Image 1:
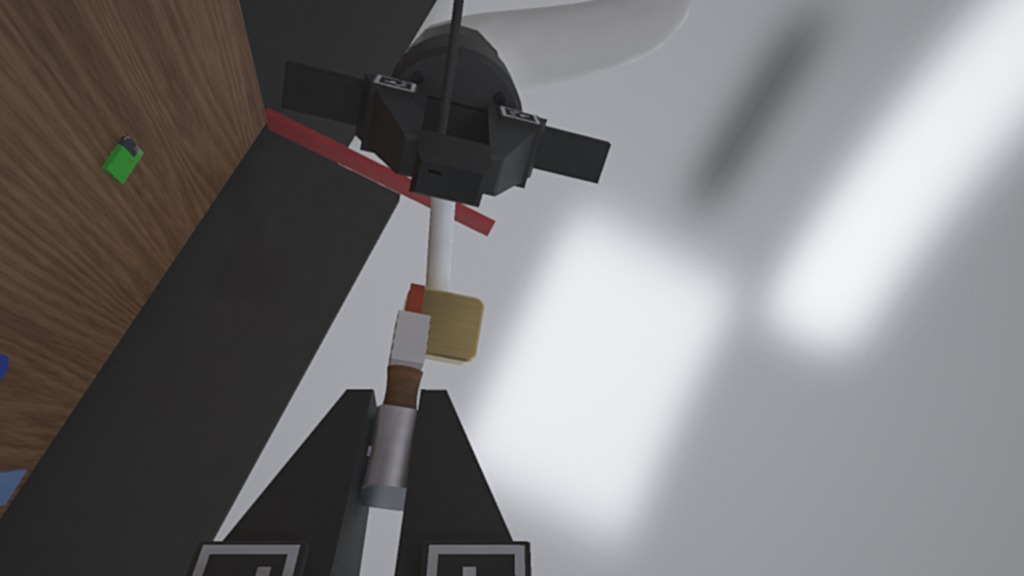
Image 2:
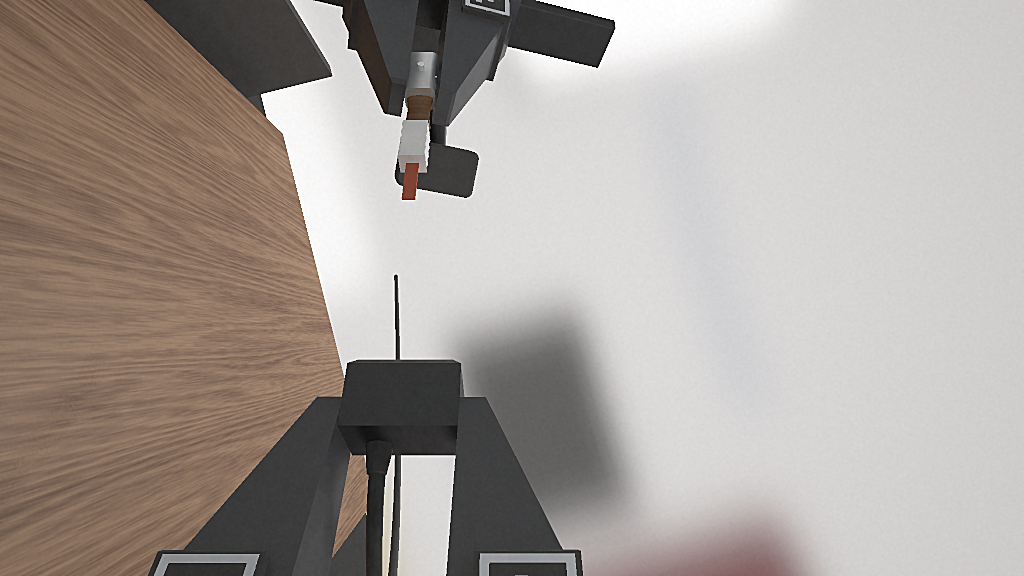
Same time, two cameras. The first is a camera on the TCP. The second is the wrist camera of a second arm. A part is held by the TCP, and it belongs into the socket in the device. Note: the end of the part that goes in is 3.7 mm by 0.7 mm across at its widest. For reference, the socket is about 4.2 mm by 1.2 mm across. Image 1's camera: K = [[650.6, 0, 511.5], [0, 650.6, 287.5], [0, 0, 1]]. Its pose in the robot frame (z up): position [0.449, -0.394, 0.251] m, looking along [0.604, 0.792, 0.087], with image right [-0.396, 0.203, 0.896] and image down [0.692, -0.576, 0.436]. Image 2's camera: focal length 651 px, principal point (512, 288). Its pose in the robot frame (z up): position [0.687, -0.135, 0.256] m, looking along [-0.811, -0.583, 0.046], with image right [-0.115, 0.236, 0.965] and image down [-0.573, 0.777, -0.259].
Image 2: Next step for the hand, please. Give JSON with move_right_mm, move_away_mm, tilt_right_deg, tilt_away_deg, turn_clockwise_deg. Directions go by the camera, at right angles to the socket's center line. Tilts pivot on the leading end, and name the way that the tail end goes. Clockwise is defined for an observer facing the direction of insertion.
{"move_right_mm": 0.1, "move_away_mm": -0.1, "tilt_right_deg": 0, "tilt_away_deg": 0, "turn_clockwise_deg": 0}
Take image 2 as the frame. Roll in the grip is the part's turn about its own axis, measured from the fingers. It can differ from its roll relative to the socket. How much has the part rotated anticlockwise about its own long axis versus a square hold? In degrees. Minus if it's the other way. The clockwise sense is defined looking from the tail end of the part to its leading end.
-14
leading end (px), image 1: (417, 285)
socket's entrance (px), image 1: (434, 172)
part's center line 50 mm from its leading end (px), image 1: (393, 449)
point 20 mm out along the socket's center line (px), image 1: (429, 208)
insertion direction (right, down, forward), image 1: [-0.01, -0.66, 0.75]
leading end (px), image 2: (408, 199)
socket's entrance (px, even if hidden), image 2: (387, 378)
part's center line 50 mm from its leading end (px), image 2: (421, 83)
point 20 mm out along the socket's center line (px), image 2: (396, 304)
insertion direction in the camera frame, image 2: [0.01, 0.82, -0.58]
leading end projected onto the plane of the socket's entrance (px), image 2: (387, 378)
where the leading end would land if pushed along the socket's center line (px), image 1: (434, 172)
